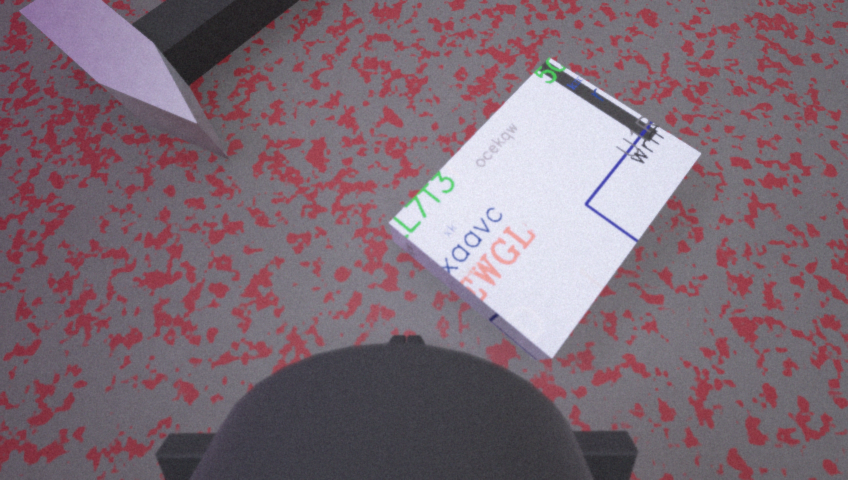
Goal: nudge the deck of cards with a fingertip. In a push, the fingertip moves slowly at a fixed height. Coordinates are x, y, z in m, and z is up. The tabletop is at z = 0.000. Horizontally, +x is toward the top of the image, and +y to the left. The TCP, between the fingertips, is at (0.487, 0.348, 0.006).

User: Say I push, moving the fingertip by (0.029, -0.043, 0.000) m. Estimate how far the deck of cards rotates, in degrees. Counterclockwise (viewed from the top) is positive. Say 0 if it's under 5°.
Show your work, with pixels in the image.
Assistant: The push goes from (406, 339) to (527, 257).
In the image, it goes mostly right.
The center of mass is at (542, 198).
The push's line passes below the center of mass.
Pushing right, below the center of mass, turns it counterclockwise.
Answer: 12
